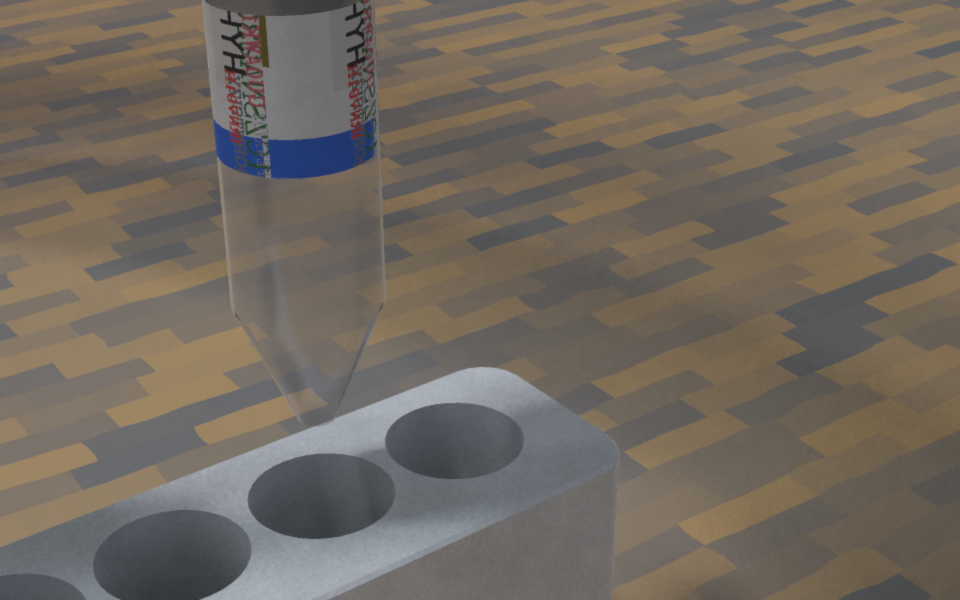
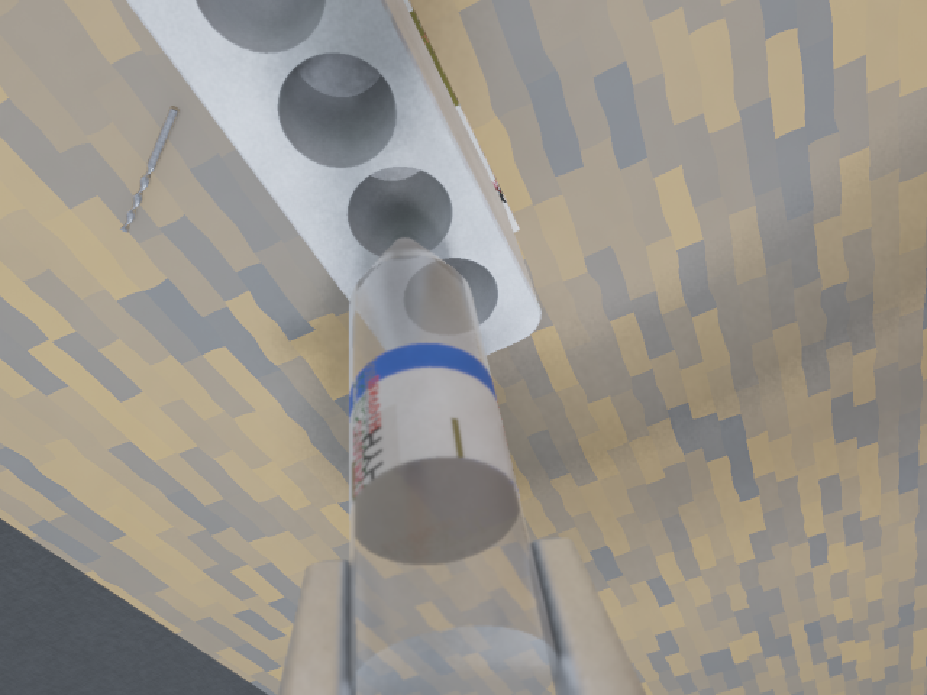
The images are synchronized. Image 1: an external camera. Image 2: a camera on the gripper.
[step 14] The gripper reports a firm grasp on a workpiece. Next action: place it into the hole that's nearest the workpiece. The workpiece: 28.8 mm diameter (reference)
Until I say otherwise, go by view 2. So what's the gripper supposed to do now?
It's lined up and straight, so push it straight in.
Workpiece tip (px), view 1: (316, 416)
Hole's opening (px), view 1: (321, 494)
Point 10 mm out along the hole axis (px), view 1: (319, 452)
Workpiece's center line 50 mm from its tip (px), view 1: (300, 180)
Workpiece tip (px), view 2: (404, 249)
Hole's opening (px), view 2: (400, 215)
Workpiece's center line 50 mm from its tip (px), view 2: (419, 377)
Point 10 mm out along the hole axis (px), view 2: (402, 233)
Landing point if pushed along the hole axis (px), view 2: (400, 215)
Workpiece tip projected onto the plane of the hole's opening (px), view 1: (321, 494)

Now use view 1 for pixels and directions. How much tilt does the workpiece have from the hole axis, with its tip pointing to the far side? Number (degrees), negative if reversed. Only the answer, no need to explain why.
0
